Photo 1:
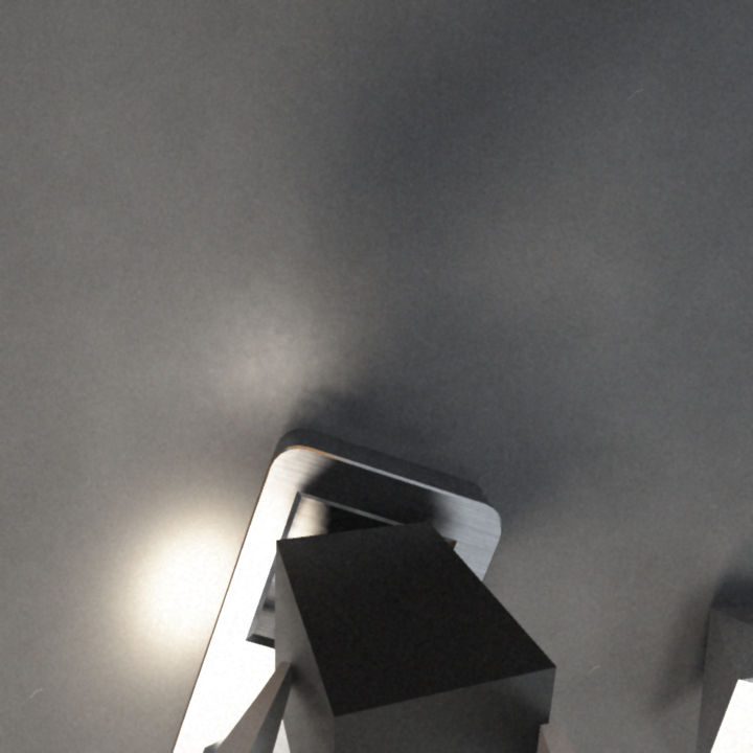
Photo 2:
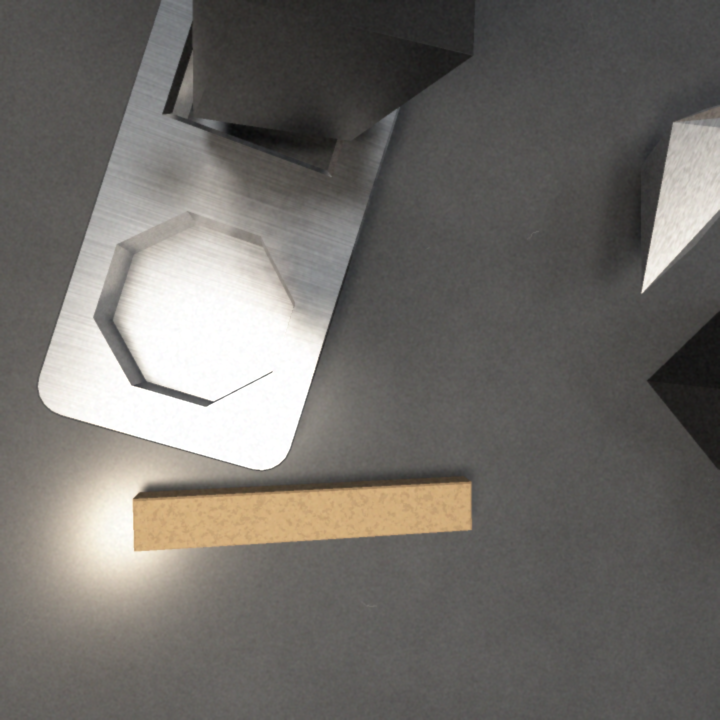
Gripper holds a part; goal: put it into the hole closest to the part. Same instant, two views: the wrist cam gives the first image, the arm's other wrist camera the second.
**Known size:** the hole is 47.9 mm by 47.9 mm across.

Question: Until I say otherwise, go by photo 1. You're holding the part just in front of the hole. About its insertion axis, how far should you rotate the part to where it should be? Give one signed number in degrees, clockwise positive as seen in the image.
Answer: +18°

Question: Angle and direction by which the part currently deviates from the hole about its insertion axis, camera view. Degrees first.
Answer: 18° counterclockwise

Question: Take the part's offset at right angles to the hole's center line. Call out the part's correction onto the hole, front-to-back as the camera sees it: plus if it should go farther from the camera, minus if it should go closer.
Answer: +1.3 mm

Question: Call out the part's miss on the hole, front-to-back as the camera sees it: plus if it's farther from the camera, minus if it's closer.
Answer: -1.3 mm

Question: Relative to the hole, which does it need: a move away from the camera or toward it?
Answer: away

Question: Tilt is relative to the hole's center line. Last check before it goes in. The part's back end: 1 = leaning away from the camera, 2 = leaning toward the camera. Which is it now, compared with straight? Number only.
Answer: 1

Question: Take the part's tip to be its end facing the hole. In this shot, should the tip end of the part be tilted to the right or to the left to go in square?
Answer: It should be tilted to the right.

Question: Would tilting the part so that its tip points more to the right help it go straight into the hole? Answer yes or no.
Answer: yes
